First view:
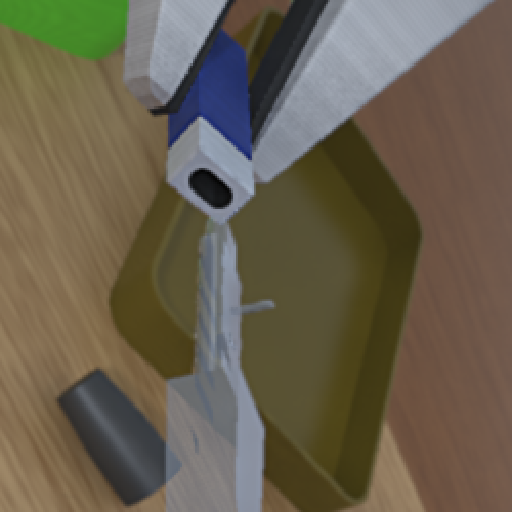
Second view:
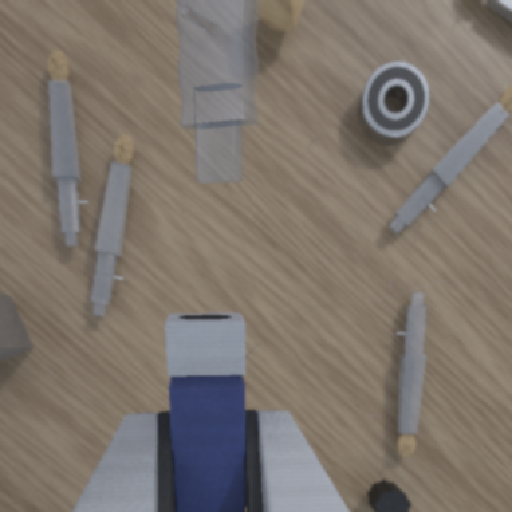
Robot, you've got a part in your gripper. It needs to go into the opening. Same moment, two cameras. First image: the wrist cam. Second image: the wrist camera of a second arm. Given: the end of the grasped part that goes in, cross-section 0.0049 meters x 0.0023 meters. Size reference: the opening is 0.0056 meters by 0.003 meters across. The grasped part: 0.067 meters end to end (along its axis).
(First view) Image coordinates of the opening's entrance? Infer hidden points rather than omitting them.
(211, 189)
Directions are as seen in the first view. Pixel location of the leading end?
(221, 234)
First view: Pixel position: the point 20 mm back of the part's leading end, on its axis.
(217, 372)
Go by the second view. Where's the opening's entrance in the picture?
(205, 317)
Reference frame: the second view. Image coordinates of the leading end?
(219, 181)
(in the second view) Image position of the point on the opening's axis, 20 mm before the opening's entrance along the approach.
(199, 109)
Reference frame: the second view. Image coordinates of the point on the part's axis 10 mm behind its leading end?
(217, 60)
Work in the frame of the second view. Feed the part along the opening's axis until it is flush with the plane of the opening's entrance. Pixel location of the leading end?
(221, 321)
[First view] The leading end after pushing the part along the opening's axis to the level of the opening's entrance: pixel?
(218, 158)
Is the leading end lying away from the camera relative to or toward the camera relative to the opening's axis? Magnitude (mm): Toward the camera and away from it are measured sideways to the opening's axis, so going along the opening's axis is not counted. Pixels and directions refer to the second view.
toward, 3.3 mm
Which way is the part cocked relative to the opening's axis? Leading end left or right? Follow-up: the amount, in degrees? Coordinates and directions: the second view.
0°
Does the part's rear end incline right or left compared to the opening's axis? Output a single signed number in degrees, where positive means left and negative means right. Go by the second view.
0
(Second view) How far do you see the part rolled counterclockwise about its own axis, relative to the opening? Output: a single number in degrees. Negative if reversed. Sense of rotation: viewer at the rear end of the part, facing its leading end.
-30
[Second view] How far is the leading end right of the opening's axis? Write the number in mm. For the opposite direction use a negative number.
1.8
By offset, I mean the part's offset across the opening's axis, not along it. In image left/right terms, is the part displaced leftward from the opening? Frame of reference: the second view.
No
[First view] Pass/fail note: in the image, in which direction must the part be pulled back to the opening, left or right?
Left
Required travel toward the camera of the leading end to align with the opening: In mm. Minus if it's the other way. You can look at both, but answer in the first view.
-3.7
